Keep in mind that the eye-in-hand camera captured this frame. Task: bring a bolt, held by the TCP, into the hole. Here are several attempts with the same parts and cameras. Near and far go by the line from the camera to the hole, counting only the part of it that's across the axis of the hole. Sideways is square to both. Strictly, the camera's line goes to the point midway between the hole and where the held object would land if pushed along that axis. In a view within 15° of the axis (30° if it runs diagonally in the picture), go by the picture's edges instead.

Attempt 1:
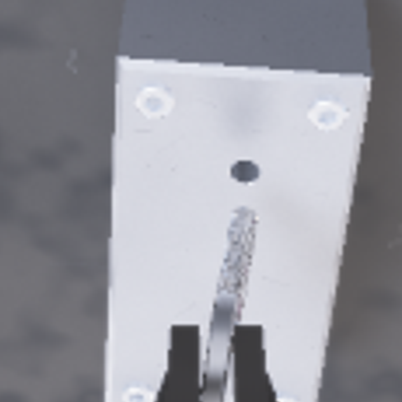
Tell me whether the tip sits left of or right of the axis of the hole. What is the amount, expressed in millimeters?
0.1 mm right
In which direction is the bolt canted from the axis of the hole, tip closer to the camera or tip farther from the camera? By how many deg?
5.4° farther
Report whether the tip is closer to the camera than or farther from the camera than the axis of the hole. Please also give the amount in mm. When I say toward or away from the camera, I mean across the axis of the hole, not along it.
0.1 mm closer
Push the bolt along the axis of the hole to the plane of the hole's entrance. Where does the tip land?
(245, 171)
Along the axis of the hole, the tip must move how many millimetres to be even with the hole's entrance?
9.9 mm

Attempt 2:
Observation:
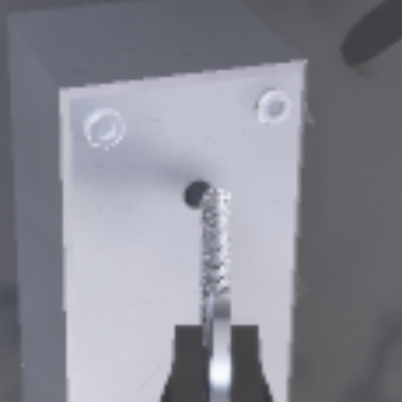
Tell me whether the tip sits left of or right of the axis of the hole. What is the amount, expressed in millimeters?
1.7 mm right
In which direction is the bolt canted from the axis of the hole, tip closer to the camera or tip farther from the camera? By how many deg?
2.4° closer
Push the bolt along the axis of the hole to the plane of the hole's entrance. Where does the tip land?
(209, 189)
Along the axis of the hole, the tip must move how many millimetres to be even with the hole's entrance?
2.6 mm

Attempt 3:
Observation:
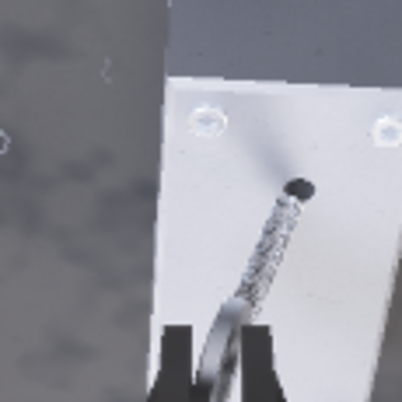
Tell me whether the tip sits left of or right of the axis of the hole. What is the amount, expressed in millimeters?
1.5 mm left
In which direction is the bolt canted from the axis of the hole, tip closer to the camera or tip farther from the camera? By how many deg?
1.5° farther
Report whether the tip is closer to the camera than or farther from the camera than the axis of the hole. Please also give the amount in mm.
0.5 mm farther
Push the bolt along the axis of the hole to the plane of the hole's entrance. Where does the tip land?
(288, 194)
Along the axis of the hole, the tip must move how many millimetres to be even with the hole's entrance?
2.1 mm

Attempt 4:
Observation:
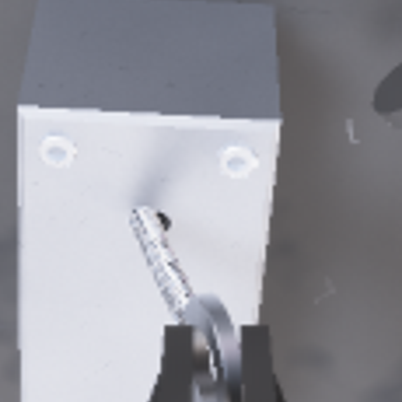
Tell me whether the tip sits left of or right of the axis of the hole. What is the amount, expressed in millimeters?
1.9 mm left
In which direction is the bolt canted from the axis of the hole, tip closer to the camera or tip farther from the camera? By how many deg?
1.6° farther
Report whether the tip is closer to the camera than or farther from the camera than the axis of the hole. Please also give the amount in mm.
2.1 mm closer
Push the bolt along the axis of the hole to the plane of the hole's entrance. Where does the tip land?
(141, 211)
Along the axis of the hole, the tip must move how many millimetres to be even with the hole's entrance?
1.3 mm

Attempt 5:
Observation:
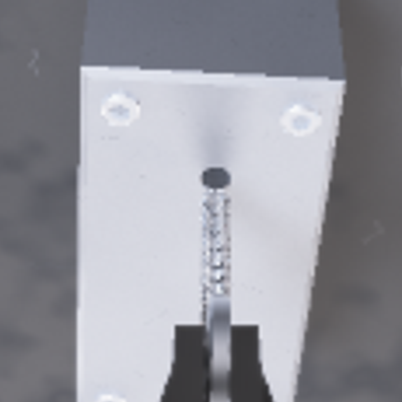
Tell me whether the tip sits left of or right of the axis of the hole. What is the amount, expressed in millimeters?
0.0 mm
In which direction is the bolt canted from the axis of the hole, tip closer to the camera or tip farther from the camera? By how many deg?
0.0°
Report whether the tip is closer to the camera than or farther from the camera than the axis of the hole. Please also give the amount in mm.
0.0 mm
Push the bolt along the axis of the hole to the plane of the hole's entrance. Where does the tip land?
(215, 179)
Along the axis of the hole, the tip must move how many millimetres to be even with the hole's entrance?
3.8 mm

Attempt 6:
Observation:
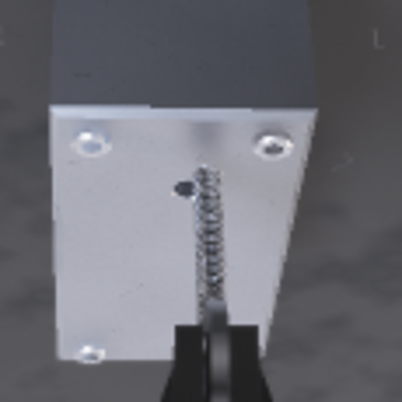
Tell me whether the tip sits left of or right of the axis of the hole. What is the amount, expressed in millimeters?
2.7 mm right
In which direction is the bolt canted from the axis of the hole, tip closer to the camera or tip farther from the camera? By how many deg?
4.3° farther
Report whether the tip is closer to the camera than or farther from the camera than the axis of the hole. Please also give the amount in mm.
7.5 mm closer
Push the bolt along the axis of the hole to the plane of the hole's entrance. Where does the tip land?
(206, 159)
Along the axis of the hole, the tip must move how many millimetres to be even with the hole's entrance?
2.3 mm

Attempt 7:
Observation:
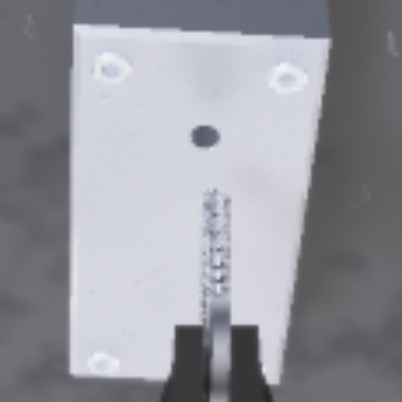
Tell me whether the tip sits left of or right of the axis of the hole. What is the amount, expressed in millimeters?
1.6 mm right
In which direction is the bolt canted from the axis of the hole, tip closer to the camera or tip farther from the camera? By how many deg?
0.0°
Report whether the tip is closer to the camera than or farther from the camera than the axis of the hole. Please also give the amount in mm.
1.1 mm farther
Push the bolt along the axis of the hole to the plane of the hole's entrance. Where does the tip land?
(215, 143)
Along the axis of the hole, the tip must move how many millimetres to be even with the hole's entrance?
11.6 mm

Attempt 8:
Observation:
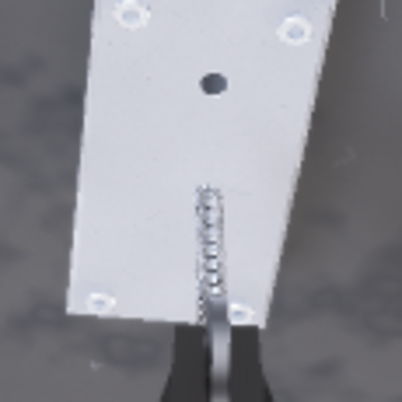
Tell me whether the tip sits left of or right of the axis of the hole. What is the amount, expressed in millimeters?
1.1 mm left
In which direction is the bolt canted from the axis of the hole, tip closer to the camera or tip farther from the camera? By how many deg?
1.6° closer
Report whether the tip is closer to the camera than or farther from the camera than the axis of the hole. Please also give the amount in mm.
2.2 mm closer
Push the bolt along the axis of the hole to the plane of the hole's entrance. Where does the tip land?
(206, 73)
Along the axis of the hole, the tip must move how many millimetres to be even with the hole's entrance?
27.0 mm
